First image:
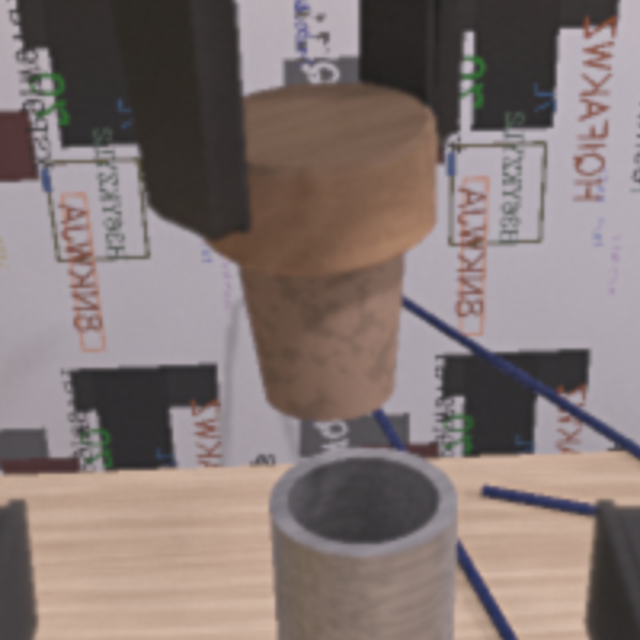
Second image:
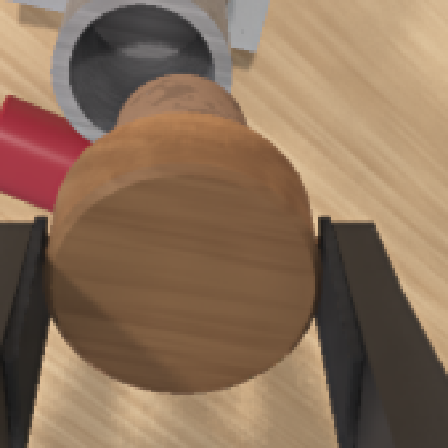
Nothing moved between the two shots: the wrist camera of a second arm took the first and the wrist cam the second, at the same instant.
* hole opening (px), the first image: (363, 499)
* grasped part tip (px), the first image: (329, 388)
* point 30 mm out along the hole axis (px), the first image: (360, 333)
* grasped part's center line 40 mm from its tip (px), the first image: (312, 127)
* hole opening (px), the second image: (141, 75)
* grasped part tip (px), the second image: (181, 134)
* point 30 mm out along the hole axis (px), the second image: (135, 153)
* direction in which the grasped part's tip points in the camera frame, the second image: [-0.01, -0.52, 0.85]
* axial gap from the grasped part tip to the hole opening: 23.4 mm
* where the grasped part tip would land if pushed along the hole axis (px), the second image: (181, 75)
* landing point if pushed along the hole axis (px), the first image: (333, 516)

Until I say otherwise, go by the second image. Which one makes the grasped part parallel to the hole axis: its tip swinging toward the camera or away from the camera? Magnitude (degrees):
away, 2.2°

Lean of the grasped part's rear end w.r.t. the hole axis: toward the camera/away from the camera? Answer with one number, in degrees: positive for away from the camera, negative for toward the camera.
2.2

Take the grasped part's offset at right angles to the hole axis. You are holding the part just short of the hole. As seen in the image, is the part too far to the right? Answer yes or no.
Yes

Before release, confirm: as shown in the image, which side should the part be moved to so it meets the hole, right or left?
Left

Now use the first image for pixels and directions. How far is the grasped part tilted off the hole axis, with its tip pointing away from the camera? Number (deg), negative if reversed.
-1.3

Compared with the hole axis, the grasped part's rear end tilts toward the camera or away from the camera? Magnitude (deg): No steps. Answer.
away, 1.3°

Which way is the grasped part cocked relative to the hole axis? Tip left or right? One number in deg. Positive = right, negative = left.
1.8
